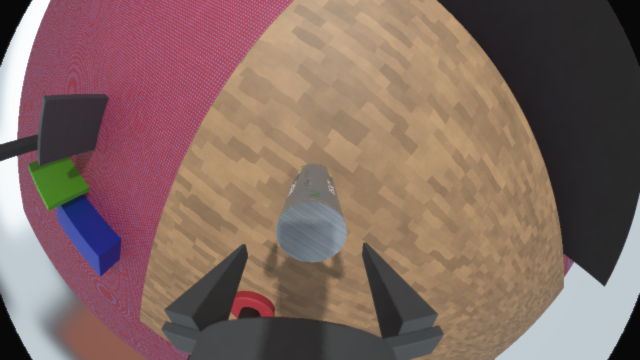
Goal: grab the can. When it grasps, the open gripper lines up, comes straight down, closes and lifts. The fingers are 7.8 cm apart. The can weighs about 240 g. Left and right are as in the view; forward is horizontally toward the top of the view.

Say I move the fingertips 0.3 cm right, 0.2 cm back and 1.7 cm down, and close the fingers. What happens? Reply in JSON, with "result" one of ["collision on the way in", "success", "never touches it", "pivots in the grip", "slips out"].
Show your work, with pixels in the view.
Open fingertips: (258, 240) and (362, 238)
Their height above the table: 13.8 cm
Way in: clear.
Between the pads: nothing. They close 0.4 cm short of it.
Answer: {"result": "never touches it"}

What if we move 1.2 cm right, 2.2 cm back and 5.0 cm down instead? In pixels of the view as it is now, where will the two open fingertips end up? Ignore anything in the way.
(277, 239) and (361, 237)

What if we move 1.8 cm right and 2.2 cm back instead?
(275, 275) and (383, 271)
